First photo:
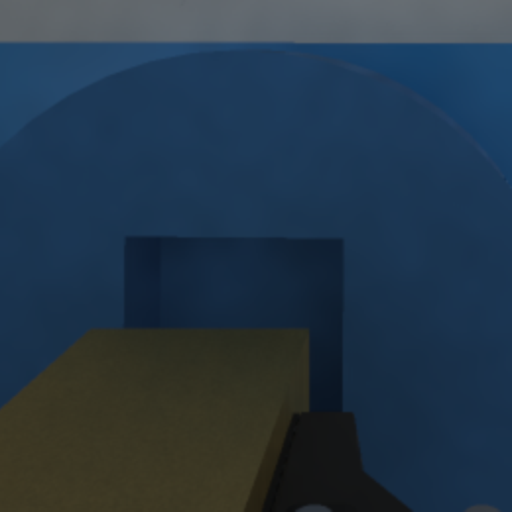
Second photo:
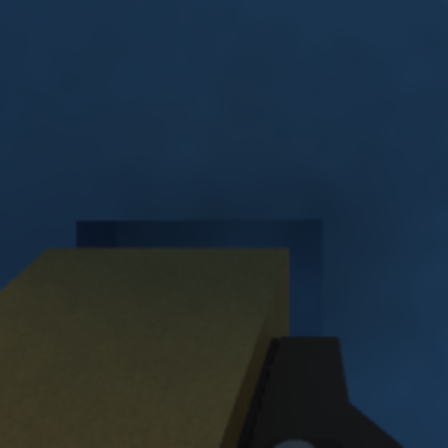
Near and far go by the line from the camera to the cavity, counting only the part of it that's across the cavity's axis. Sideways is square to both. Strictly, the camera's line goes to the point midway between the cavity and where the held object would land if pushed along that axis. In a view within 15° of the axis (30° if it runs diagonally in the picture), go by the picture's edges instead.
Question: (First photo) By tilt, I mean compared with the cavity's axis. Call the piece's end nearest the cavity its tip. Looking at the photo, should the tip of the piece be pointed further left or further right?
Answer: It should be pointed further right.
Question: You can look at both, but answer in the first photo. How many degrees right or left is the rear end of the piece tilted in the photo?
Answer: 2° right.
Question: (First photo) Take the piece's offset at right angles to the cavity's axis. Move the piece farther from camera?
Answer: No
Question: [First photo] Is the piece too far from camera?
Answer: Yes
